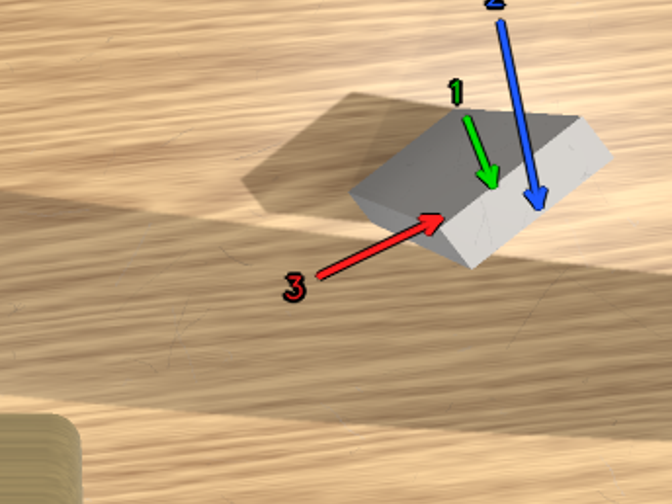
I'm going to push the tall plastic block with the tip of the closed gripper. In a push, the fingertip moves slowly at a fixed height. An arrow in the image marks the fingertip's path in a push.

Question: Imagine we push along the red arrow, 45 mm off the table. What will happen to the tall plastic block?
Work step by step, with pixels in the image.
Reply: The push goes from (319, 275) to (439, 218).
In the image, it goes mostly right.
The center of mass is at (462, 177). Projected to the push's height, it's at (470, 179).
The push's line passes below the center of mass.
Pushing right, below the center of mass, turns it counterclockwise.
Answer: It slides, and turns counterclockwise by about 20° (seen from above).
